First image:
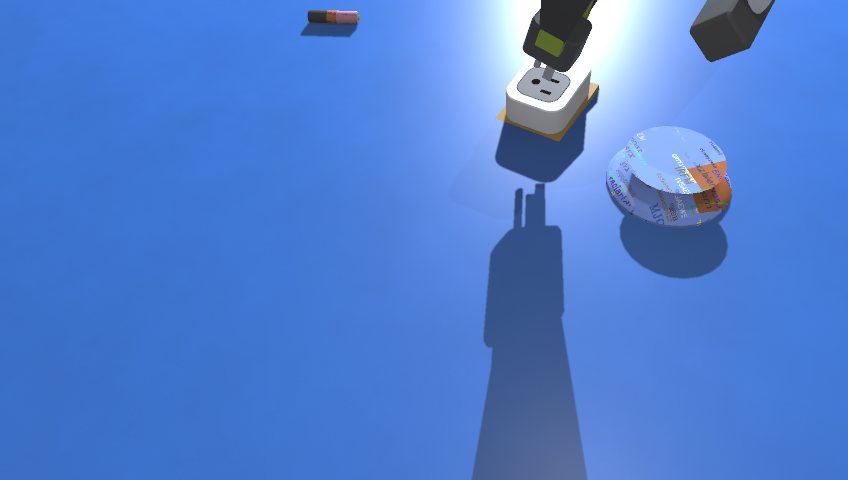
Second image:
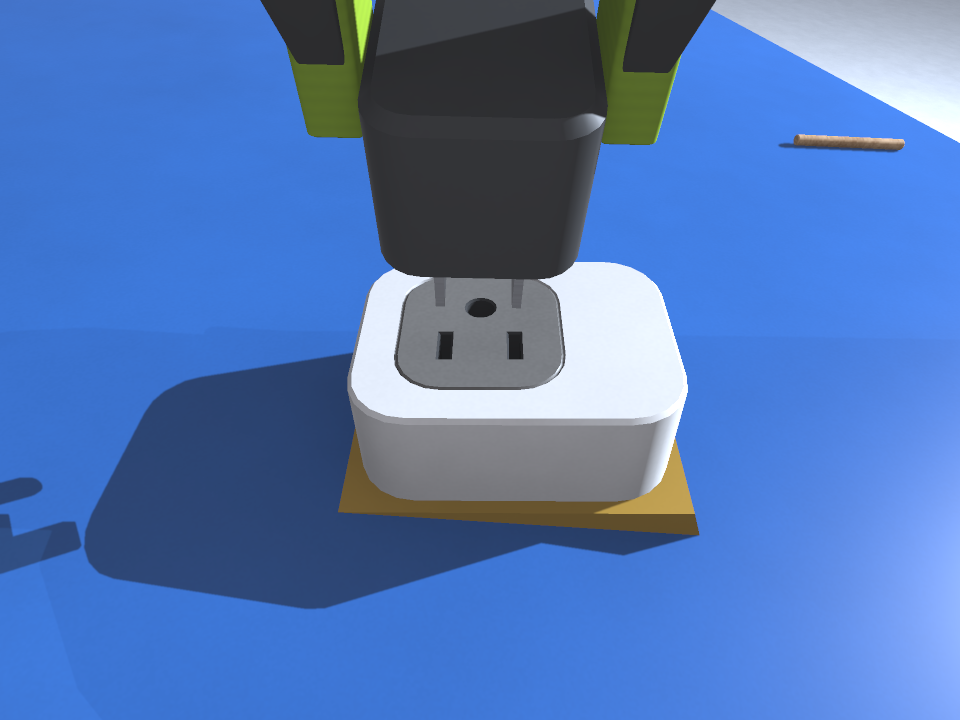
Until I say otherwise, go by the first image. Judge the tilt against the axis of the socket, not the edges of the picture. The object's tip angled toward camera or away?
away
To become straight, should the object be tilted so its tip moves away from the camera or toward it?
It should be tilted so its tip moves toward the camera.
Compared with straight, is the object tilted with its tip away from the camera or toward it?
It's tilted with its tip away from the camera.
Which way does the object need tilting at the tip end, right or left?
Right
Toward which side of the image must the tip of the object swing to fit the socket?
Right
